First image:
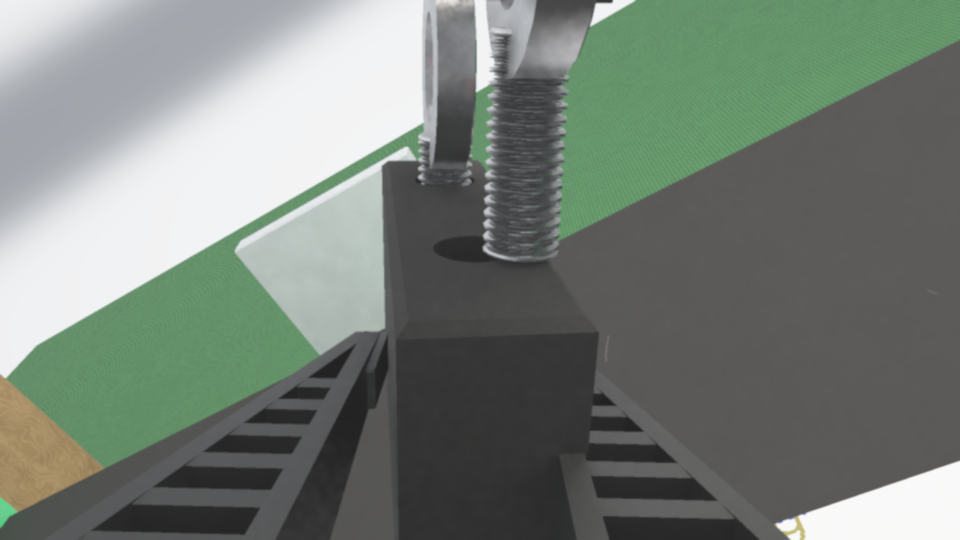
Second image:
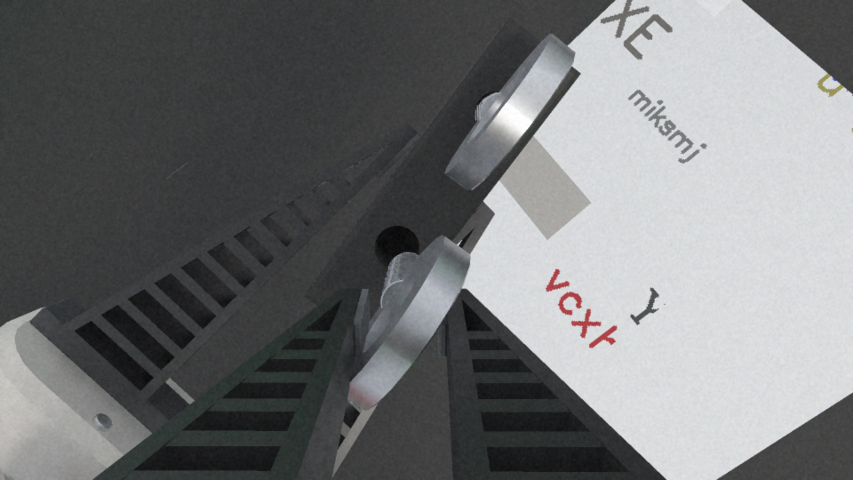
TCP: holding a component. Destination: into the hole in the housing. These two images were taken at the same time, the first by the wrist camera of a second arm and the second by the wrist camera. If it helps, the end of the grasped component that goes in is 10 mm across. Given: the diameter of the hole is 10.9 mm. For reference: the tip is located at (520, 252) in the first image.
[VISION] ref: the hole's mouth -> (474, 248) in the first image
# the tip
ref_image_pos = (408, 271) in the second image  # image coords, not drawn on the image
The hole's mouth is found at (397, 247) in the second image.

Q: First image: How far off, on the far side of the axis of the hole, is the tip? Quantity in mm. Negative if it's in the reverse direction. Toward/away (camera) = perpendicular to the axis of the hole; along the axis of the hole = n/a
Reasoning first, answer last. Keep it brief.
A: Tip at (520, 252), hole at (474, 248)
Gap along the axis ≈ 0.4 mm
Pushed straight in, it lands at (520, 254)
Its miss has a component of 4.8 px nearer to the camera
Scale that way ≈ 2.45 px/mm
Offset = 4.8 / 2.45 = 2.0 mm
=> -2.0
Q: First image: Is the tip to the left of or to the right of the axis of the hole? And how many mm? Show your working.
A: Tip at (520, 252), hole at (474, 248)
Gap along the axis ≈ 0.4 mm
Pushed straight in, it lands at (520, 254)
Its miss has a component of 46.3 px to the right
Scale that way ≈ 7.64 px/mm
Offset = 46.3 / 7.64 = 6.1 mm
=> 6.1 mm right
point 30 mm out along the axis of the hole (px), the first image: (480, 7)
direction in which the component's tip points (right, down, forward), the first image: [-0.02, 0.94, 0.35]
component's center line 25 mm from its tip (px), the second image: (404, 299)
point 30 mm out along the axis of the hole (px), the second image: (390, 277)
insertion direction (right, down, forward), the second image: [0.01, -0.19, 0.98]
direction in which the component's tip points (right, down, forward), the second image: [0.01, -0.19, 0.98]
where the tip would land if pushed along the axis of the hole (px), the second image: (408, 271)
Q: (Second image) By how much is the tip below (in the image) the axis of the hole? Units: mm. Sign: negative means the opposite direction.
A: 5.7
